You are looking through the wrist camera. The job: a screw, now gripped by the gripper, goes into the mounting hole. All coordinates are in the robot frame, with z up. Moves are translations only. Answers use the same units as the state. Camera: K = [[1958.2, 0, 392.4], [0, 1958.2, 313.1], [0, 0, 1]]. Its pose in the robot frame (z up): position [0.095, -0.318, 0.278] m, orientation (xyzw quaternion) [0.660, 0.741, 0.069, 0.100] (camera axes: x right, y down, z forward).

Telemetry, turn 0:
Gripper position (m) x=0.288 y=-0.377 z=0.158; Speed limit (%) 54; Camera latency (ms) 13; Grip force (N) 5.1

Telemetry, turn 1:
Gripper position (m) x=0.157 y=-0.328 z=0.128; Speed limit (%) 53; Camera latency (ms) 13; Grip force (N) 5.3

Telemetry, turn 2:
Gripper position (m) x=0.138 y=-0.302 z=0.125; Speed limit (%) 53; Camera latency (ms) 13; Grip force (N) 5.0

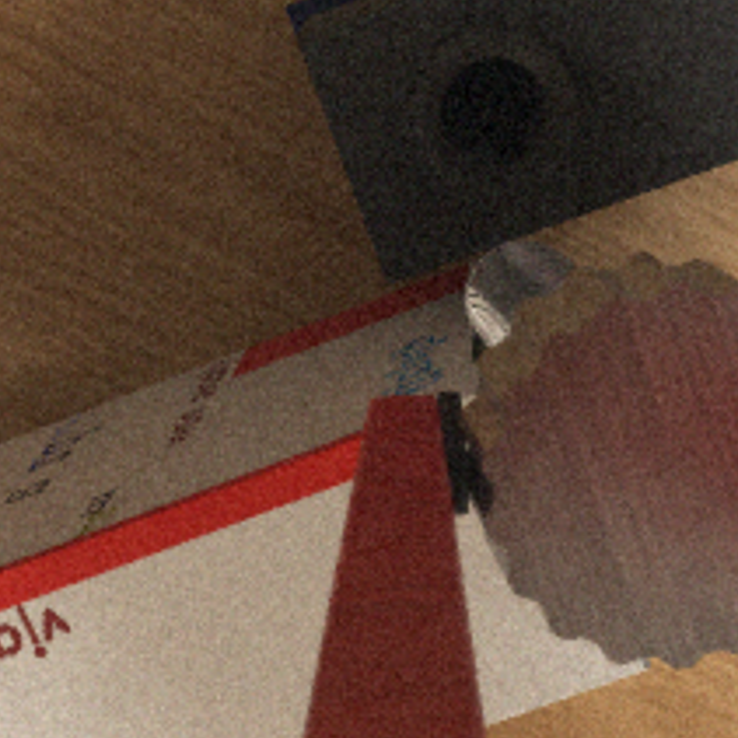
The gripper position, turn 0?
x=0.288 y=-0.377 z=0.158
